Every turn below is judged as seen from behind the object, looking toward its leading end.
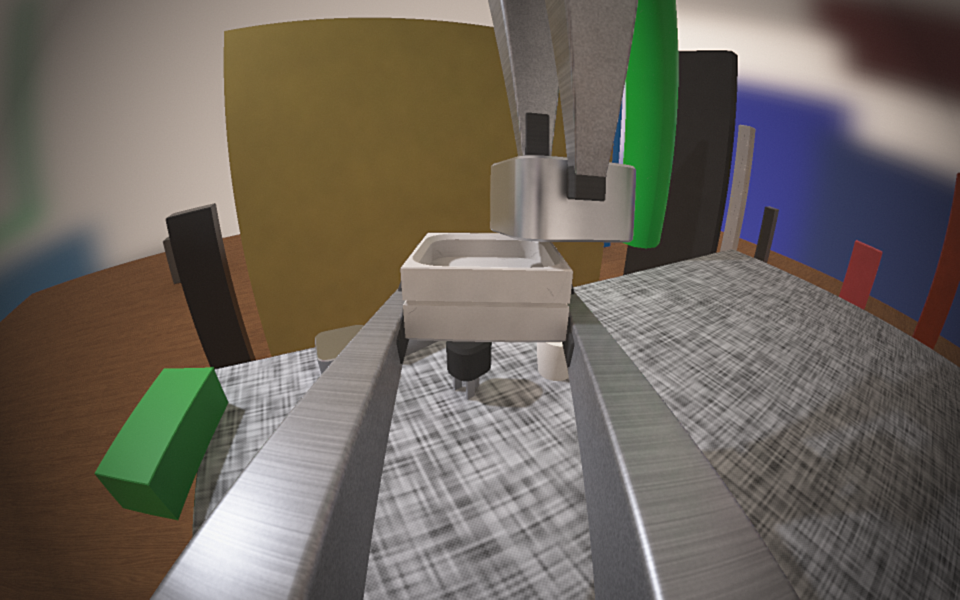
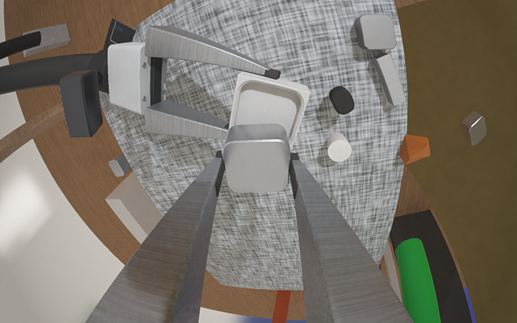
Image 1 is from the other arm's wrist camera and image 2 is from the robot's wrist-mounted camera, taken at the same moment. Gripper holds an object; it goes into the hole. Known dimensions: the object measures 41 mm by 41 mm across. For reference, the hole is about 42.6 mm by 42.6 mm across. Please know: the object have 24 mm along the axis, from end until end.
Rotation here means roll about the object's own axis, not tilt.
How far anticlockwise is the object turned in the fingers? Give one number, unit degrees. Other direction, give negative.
+4.3
